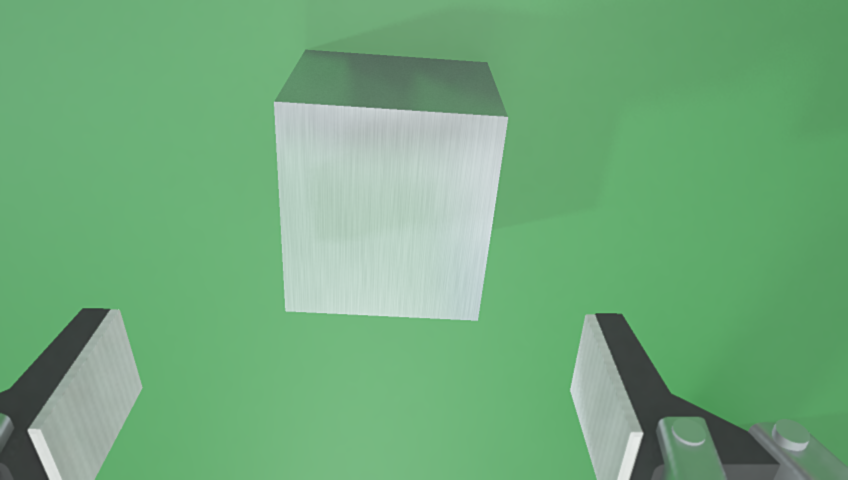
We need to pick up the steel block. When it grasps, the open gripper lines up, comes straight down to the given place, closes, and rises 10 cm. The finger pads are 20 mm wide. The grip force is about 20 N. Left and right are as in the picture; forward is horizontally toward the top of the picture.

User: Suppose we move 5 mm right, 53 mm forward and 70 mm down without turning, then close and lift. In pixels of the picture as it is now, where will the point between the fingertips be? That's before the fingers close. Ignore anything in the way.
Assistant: (387, 0)

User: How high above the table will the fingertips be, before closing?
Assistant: 17 mm

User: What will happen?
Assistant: The fingers miss it, and close on air.

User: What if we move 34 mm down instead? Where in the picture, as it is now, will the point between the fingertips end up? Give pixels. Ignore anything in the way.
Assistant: (367, 257)

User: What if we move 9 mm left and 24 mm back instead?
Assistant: (320, 437)
